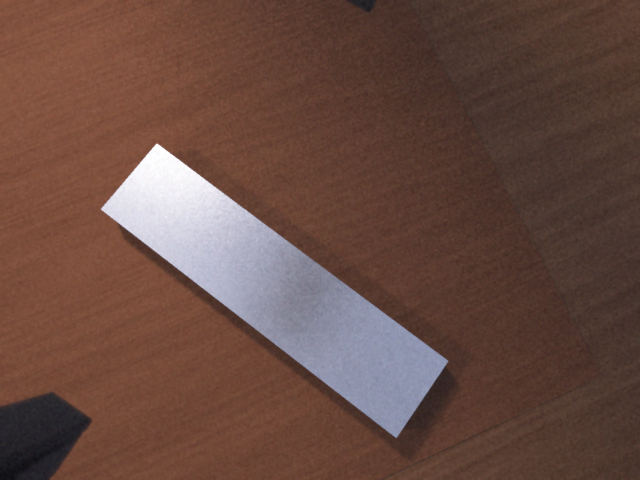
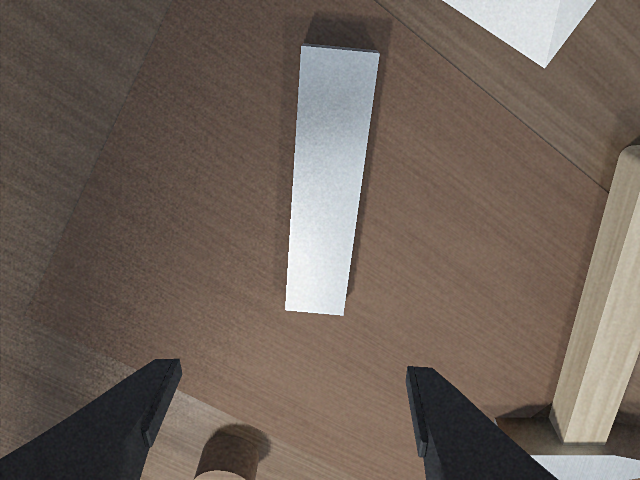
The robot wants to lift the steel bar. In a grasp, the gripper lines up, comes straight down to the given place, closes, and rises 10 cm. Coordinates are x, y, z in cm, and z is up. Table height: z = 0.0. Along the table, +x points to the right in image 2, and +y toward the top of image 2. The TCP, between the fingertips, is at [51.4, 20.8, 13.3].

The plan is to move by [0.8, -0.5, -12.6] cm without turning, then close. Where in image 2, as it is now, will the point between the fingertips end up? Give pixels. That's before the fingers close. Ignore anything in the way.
[330, 197]

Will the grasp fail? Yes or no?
No

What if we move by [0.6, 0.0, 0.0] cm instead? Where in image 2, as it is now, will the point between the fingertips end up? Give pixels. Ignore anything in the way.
[316, 371]

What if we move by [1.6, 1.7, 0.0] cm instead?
[356, 319]

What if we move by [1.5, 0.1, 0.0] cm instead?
[349, 366]

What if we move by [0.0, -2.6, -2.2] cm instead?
[301, 378]

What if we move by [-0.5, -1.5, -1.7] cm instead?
[283, 364]

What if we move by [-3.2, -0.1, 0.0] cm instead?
[171, 367]

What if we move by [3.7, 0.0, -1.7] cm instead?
[424, 330]
